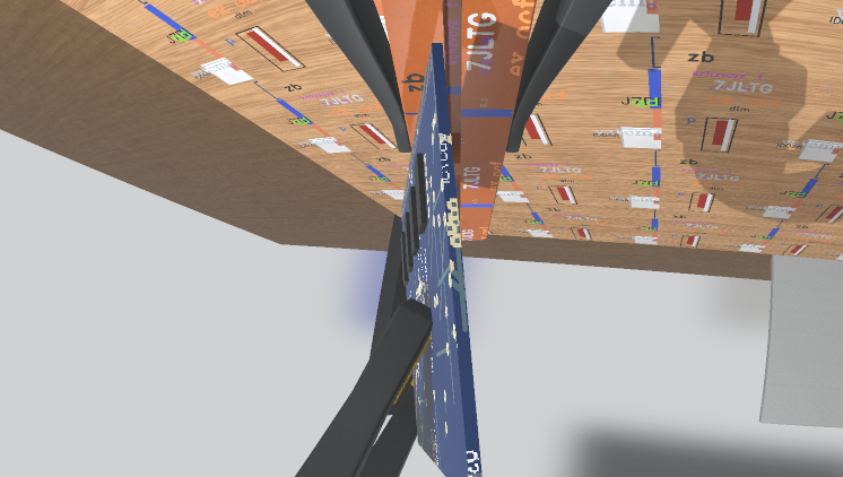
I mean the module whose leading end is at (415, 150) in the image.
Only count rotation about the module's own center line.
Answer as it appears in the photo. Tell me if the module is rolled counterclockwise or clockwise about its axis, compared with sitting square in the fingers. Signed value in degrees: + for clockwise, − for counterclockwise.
16

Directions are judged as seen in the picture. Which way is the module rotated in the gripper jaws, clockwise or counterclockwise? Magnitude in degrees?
16° clockwise
